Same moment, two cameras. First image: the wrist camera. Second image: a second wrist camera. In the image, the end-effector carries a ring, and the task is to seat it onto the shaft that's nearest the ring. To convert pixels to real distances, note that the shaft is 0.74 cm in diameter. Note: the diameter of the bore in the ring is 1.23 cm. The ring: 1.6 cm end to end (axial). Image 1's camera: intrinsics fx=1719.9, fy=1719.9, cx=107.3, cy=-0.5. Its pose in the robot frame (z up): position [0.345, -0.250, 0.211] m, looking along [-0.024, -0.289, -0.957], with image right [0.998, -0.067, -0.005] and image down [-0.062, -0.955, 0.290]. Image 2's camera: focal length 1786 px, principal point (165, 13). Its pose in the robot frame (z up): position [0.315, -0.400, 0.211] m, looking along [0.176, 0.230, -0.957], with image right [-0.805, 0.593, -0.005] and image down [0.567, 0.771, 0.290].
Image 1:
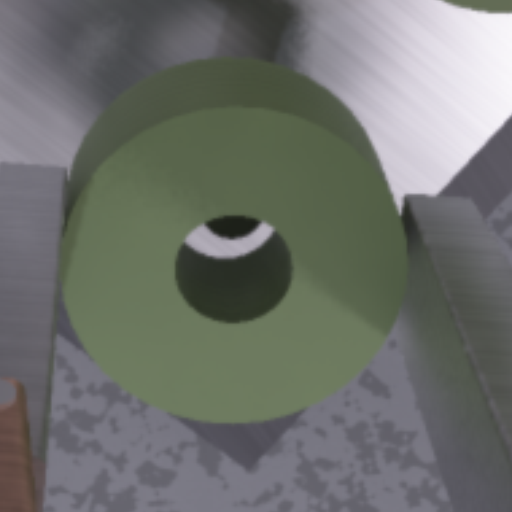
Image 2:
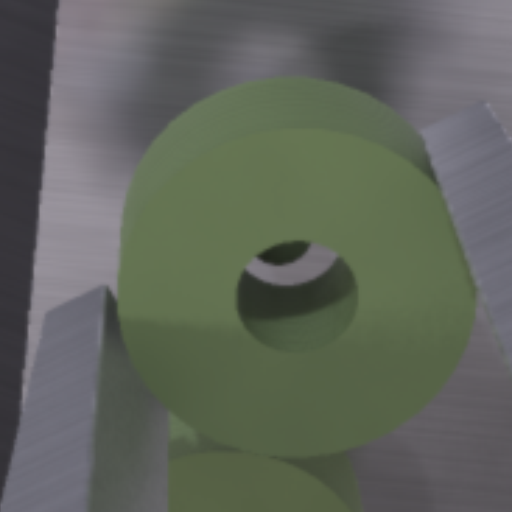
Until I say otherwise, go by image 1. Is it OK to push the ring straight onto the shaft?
Yes. It's lined up and straight, so push it straight on.
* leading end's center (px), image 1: (225, 207)
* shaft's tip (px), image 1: (232, 209)
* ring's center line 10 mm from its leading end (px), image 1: (230, 245)
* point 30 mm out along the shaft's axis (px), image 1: (252, 336)
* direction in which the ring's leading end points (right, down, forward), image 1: [0.01, -0.29, 0.96]
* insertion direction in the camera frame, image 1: [0.01, -0.29, 0.96]
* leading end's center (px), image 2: (287, 233)
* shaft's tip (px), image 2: (279, 234)
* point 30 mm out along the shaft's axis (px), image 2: (297, 366)
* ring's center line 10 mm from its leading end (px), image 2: (293, 272)
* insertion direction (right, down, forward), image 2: [0.01, -0.29, 0.96]
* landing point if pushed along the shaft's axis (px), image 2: (287, 232)
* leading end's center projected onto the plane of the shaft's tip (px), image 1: (225, 207)
